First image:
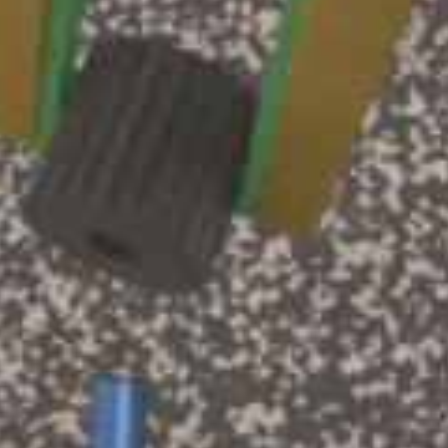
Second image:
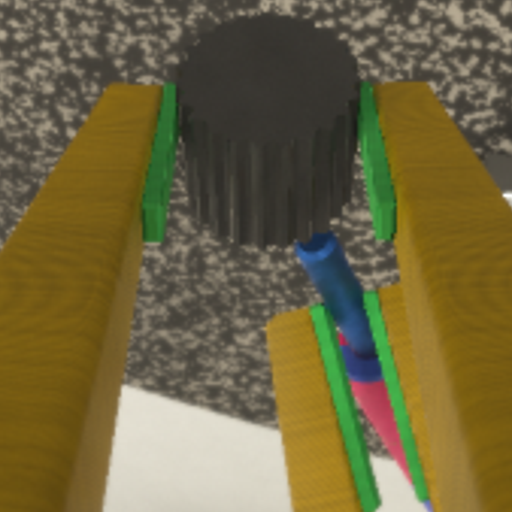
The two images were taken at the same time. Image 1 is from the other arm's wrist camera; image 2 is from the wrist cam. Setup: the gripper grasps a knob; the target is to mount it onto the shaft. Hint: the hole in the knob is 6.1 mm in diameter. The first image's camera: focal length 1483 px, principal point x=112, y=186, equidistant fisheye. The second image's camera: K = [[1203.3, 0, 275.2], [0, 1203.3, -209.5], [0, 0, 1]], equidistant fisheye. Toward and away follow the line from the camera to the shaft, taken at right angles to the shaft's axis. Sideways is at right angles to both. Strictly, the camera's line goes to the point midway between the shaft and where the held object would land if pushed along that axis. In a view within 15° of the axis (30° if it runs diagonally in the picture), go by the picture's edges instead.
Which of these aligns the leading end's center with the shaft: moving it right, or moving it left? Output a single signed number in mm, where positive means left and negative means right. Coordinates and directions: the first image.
-1.5

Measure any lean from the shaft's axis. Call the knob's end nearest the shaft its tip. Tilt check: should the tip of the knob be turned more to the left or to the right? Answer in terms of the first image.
right

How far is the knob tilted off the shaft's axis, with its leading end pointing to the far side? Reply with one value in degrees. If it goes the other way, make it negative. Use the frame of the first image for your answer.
1
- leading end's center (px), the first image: x=112, y=247
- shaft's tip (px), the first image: x=119, y=380
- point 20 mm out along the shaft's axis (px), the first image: x=129, y=195
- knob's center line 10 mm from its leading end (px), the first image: x=146, y=164
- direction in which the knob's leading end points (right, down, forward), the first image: [-0.36, 0.87, -0.34]
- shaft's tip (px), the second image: x=313, y=240
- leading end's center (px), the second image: x=269, y=181
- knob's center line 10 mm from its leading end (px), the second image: x=268, y=130
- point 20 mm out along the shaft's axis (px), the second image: x=265, y=150
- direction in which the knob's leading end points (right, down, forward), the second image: [0.00, 0.84, 0.55]
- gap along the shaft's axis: 14.1 mm
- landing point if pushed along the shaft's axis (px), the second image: x=302, y=242
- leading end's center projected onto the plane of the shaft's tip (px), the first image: x=105, y=379
